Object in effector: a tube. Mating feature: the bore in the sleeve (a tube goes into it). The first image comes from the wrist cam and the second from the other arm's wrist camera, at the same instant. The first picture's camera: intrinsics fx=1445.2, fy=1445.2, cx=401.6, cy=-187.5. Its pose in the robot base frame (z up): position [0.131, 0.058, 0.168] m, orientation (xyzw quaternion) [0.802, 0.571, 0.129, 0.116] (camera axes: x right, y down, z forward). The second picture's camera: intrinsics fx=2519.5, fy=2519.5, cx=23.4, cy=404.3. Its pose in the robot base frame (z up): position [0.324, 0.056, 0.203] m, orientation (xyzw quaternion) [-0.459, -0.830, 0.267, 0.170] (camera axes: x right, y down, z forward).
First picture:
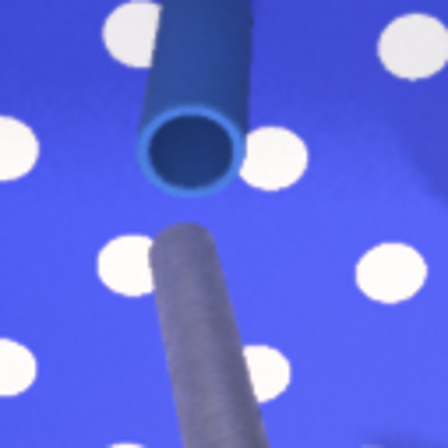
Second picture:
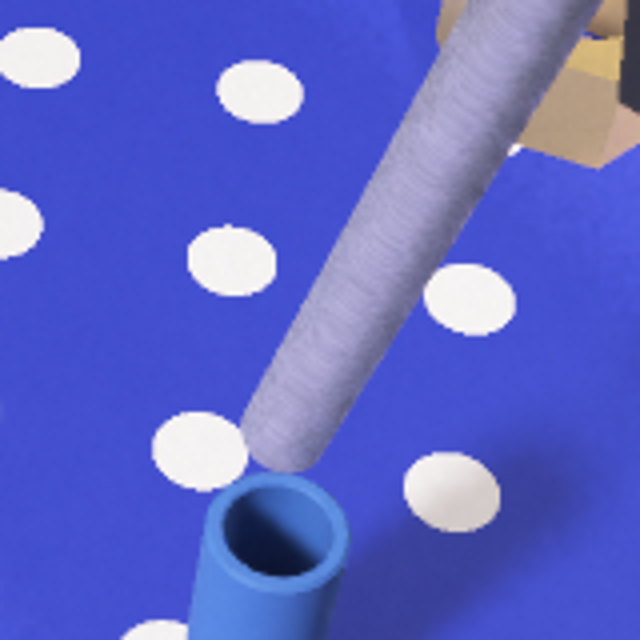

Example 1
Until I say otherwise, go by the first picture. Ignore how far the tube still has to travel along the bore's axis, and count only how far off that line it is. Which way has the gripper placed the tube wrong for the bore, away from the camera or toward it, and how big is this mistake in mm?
Away from the camera, 1.9 mm.
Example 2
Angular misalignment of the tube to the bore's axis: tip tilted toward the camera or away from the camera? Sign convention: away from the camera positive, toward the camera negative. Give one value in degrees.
+2
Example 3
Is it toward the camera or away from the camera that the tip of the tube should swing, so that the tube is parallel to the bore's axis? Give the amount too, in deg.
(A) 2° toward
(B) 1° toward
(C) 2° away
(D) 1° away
A
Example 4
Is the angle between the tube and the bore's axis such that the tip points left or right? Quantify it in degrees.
12° left
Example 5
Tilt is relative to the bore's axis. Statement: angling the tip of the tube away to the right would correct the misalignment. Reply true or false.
true
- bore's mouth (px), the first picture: [191, 152]
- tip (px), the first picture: [181, 251]
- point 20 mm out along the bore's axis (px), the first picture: [177, 267]
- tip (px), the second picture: [283, 433]
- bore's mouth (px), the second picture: [278, 529]
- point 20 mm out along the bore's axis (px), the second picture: [310, 382]
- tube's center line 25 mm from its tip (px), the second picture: [378, 269]
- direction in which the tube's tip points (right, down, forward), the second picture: [-0.17, 0.46, 0.87]
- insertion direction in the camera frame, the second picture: [-0.04, 0.60, 0.80]
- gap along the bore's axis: 15.0 mm
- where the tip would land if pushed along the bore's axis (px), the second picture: [261, 540]
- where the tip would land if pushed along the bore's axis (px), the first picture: [191, 167]
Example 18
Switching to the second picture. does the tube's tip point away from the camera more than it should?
yes
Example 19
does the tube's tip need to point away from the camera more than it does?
no
